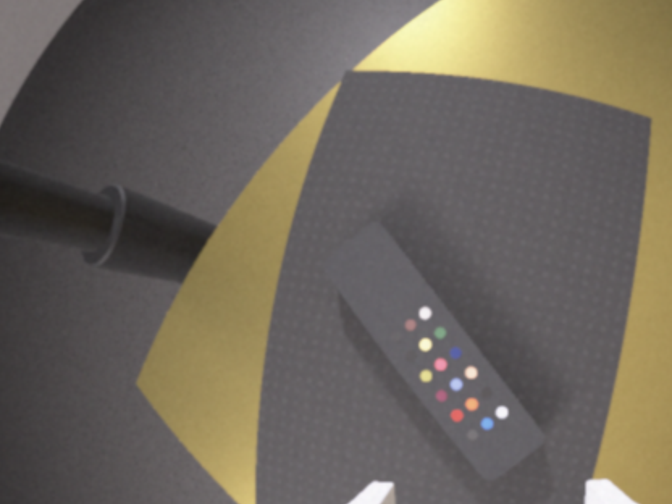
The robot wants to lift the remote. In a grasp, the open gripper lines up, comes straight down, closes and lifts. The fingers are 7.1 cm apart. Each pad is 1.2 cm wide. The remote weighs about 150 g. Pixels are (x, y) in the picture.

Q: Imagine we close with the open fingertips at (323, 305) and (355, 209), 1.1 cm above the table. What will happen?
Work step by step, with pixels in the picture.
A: Way in: clear.
The fingers overlap it by 0.9 cm from their tips.
They meet a corner or a slope.
That's too steep for friction to hold.
Answer: It slips out as the fingers close.
